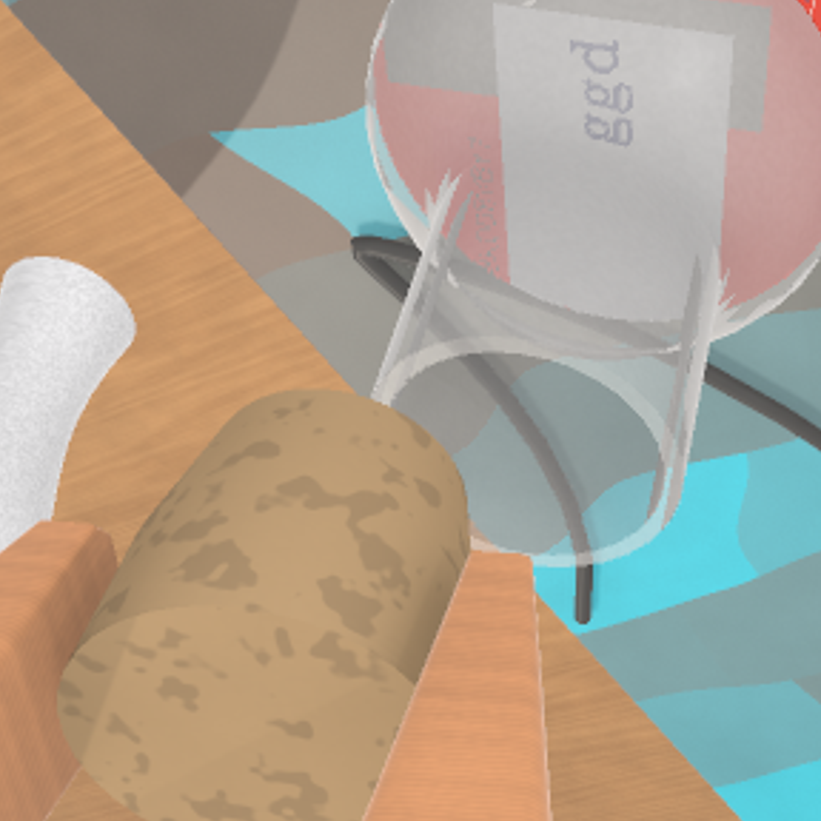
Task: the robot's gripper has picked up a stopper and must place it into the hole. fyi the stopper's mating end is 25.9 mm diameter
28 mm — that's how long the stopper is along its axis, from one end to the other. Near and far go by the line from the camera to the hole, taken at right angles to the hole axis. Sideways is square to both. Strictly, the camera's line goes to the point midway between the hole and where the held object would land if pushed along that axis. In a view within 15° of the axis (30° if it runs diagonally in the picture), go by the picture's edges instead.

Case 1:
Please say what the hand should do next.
Tilt the stopper's rear end 7° away from the viewer, pivoting on its leading end. Shift the stopper 14.1 mm to the right and 8.5 mm away from the viewer. Then push it straight in.
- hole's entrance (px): (525, 460)
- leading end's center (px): (340, 491)
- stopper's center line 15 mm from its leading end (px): (300, 620)
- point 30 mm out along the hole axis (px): (456, 716)
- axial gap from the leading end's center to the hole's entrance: 17.7 mm
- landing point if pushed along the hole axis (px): (392, 345)
